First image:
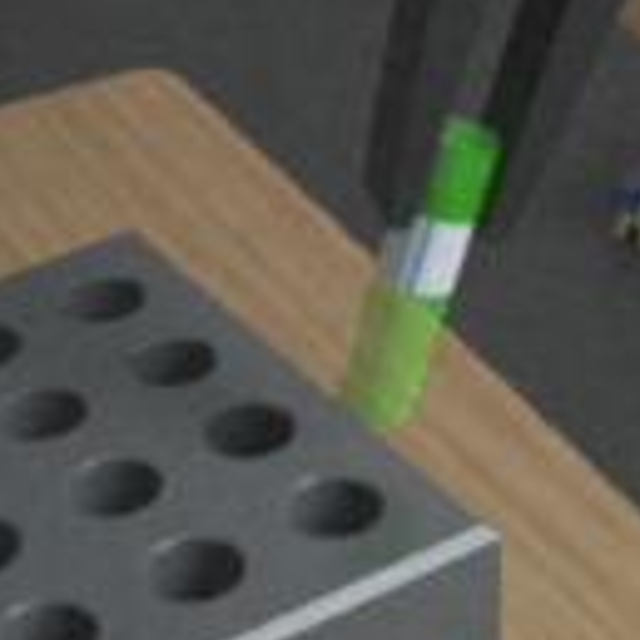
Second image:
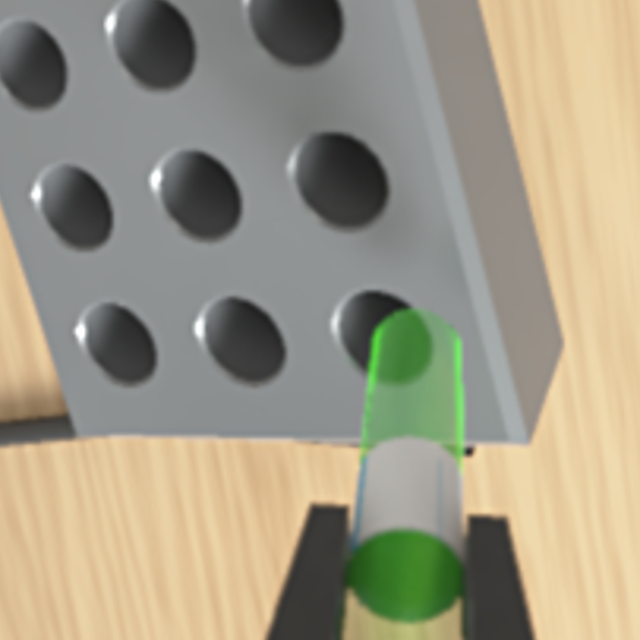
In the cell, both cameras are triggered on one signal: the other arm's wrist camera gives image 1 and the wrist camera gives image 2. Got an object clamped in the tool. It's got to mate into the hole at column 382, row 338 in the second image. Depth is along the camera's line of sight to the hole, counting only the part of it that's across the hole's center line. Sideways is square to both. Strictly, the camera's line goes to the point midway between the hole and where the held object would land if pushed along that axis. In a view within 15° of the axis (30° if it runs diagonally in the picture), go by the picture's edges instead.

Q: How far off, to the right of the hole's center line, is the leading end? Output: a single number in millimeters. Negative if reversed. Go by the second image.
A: 4.3

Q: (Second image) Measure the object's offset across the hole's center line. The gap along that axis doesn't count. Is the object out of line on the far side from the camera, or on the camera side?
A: On the camera side, 11.3 mm.

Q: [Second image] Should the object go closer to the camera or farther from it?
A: Farther

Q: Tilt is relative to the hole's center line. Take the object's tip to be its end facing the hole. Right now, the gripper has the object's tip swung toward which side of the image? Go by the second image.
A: Left

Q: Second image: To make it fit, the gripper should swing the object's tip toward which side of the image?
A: Right

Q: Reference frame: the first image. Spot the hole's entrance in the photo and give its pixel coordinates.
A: [333, 505]

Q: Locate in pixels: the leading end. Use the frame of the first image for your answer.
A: [370, 407]

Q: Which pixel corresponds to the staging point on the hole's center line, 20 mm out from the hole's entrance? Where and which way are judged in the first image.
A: [327, 395]

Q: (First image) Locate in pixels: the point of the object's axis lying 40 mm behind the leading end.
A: [448, 172]

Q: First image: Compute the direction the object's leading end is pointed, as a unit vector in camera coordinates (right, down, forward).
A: [-0.28, 0.77, 0.57]

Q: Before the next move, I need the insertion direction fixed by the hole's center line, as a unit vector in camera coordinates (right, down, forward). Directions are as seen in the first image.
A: [0.01, 0.75, 0.66]

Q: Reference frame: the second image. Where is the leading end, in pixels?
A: [416, 343]

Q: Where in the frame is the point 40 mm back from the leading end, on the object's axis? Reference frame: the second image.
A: [403, 628]

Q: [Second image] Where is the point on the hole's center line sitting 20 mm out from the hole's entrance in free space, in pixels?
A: [322, 430]

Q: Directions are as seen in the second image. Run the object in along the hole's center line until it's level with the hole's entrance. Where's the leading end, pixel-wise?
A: [441, 300]

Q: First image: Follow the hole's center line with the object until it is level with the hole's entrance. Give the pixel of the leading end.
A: [372, 462]
